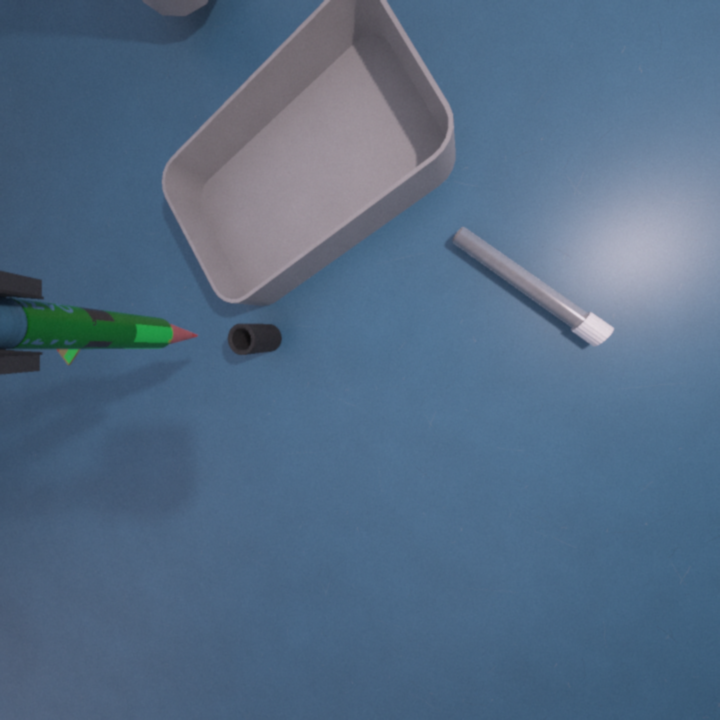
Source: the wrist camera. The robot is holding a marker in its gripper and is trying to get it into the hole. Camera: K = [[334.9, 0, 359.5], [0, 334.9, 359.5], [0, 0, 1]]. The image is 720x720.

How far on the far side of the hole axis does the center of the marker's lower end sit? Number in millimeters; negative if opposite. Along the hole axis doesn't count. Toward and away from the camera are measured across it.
2.8

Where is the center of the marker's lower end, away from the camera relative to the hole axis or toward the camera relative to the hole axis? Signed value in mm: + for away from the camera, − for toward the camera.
2.8

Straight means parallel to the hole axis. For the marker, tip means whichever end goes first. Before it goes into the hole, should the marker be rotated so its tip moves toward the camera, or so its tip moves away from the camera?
It should be rotated so its tip moves toward the camera.

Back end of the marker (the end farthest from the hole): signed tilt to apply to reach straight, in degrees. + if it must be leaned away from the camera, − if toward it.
13.7°

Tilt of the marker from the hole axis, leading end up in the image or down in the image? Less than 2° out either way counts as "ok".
Down

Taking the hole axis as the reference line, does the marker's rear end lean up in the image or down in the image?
Up

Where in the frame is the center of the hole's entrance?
(240, 339)

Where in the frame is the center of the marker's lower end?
(196, 335)

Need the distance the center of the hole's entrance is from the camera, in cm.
25.0 cm

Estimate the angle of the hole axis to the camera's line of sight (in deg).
37.3

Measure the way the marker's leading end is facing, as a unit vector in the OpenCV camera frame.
[0.07, -0.04, 1.00]

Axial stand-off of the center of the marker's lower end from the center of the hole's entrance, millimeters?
37.0 mm

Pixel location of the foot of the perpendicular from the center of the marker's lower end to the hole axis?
(200, 341)

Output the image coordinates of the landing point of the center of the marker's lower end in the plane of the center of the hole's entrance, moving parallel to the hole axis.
(236, 334)

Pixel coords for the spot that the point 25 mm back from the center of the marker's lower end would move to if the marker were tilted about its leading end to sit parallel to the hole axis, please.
(160, 336)

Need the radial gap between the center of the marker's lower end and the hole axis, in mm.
4.4
